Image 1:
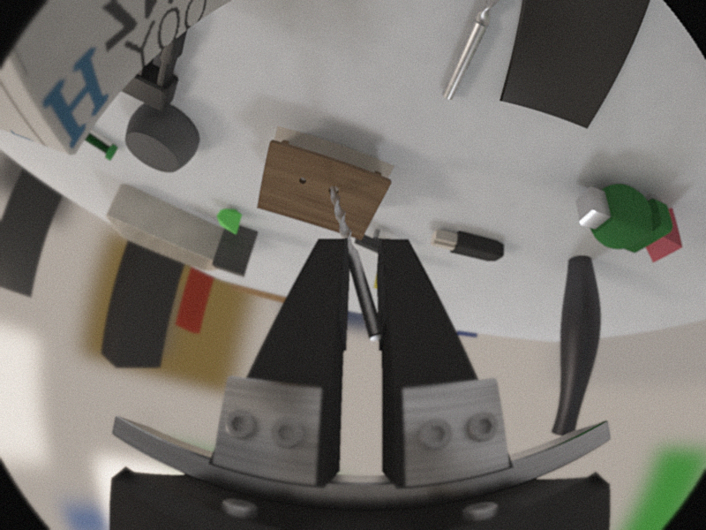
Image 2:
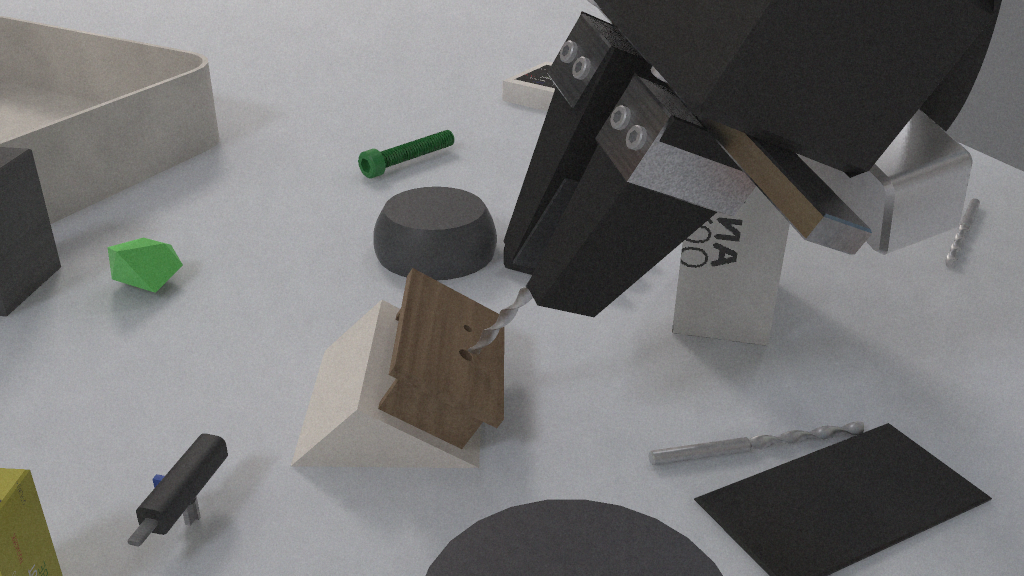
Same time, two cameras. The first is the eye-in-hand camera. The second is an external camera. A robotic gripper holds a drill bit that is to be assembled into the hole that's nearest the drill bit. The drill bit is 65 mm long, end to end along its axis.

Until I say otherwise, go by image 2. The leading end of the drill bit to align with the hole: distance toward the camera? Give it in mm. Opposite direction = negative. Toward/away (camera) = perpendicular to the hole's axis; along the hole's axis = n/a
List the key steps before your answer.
Image 2: leading end at [473, 351], hole at [466, 355]
Image 1: leading end at [333, 190], hole at [333, 190]
Let g be the gap along the axis, d the offset away from image 2's camera, and s the offset to the right in image 2
s ≈ 1.1 mm
In image 2 it looks 2.1 mm out along the axis: 0.87 g + 0.5 d = 2.1
In image 1 it looks -0.2 mm across the axis (right is positive): -0.9 d + 0.44 s = -0.2
Solving: g = 2.0 mm, d = 0.8 mm
=> 0.8
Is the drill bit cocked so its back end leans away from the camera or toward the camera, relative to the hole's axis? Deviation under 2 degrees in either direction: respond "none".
toward
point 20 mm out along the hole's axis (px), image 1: [328, 216]
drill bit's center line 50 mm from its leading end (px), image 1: [362, 289]
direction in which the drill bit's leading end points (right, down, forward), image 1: [-0.22, -0.75, 0.63]
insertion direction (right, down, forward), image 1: [0.02, -0.70, 0.72]
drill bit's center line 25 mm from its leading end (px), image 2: [519, 301]
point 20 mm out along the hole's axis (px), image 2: [503, 303]
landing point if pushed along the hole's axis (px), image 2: [470, 356]
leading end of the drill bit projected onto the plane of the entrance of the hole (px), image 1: [333, 188]
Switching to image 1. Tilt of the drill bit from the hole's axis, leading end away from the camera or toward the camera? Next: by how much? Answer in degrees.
toward, 2 degrees
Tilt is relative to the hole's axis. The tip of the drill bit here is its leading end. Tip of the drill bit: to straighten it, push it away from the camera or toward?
Away
